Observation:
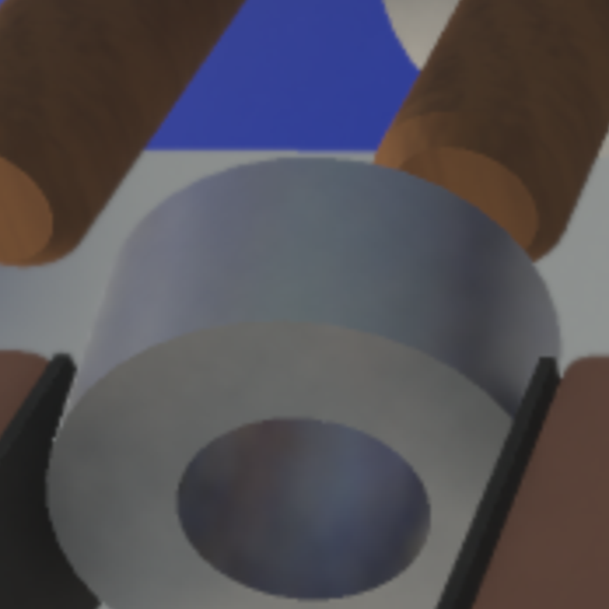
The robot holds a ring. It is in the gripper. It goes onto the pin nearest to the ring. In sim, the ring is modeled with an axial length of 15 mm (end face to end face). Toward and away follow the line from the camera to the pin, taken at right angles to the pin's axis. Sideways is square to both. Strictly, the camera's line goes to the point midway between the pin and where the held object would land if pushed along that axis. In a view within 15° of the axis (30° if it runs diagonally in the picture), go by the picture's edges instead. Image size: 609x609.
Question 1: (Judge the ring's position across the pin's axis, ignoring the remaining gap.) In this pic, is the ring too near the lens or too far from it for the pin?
Too far

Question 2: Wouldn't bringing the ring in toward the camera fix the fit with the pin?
Yes

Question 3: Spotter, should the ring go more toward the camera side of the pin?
Yes

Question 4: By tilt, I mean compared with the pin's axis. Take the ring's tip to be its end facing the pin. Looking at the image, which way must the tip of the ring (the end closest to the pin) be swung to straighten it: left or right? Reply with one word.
right

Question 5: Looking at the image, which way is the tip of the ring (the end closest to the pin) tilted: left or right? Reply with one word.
left

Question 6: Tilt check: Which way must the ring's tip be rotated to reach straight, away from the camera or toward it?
The tip must be rotated 8.2° toward the camera.

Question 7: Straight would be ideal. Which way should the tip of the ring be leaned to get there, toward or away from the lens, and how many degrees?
Toward the lens, 8.2°

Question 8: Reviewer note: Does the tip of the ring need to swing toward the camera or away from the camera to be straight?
The tip needs to swing 8.2° toward the camera.

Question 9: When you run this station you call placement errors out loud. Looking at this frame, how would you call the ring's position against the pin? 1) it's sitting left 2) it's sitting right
1

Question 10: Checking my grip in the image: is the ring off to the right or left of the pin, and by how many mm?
Left, 2.8 mm

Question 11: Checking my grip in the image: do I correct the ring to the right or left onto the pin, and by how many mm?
Right, 2.8 mm
